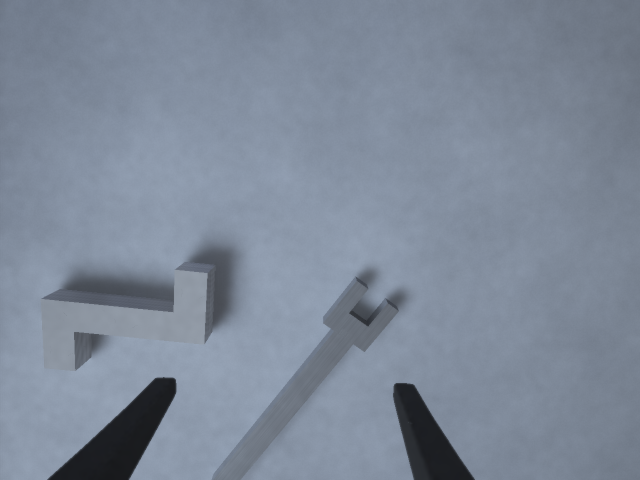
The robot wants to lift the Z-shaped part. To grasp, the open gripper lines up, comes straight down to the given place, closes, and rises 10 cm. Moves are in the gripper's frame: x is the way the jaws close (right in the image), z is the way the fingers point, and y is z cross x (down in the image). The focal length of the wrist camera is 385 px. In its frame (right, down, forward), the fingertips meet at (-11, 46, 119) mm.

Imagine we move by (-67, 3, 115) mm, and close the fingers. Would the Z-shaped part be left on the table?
No.

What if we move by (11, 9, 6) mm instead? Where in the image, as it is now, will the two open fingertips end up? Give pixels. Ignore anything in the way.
(217, 398) and (420, 403)

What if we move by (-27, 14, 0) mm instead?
(93, 422) and (304, 427)
